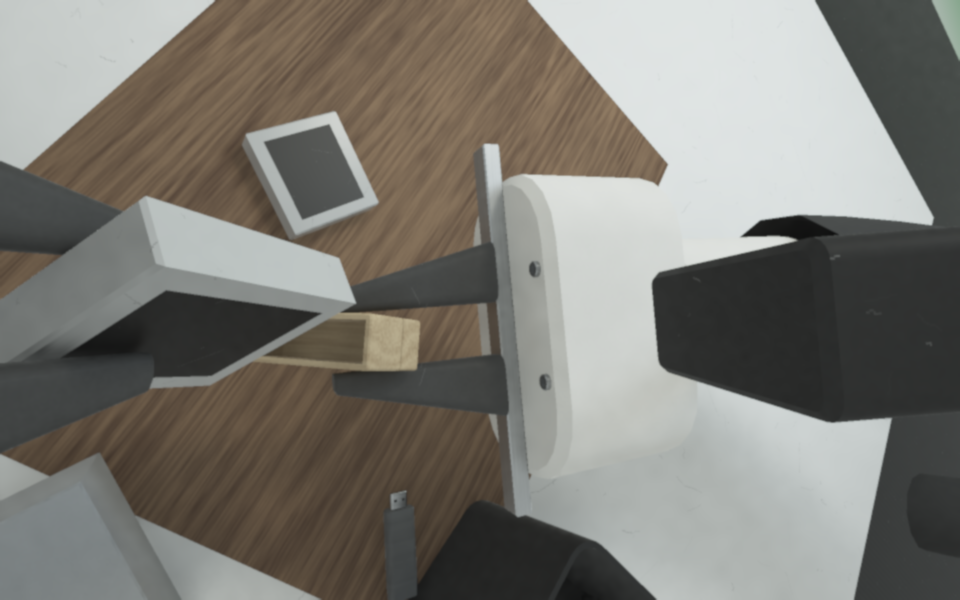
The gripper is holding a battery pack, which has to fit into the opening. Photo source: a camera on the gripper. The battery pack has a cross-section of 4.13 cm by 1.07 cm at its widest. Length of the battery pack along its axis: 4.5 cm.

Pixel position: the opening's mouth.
(303, 338)
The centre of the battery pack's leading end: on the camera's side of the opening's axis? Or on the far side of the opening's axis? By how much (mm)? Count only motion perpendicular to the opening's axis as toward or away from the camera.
15.9 mm to the camera's side
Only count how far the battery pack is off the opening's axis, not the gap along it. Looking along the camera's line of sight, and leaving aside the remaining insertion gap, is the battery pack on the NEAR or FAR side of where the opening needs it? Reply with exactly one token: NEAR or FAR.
NEAR
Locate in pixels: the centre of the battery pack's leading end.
(274, 324)
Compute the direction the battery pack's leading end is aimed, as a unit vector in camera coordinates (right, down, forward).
[0.33, 0.11, 0.94]
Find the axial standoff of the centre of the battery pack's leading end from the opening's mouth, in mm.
25.1
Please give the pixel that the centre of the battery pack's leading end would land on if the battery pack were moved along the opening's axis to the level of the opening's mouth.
(349, 331)
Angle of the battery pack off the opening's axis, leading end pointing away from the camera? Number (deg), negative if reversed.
7
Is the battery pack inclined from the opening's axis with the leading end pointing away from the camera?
yes
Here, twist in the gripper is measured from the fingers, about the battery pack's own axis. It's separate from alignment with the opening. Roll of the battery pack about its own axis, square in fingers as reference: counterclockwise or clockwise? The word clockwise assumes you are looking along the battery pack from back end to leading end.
counterclockwise
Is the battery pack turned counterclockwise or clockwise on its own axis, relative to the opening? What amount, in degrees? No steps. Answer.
28° counterclockwise
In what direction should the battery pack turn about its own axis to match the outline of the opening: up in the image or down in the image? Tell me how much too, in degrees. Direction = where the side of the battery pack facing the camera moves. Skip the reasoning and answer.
28° down
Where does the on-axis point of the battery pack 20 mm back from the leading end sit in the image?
(197, 316)
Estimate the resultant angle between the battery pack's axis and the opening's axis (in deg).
7
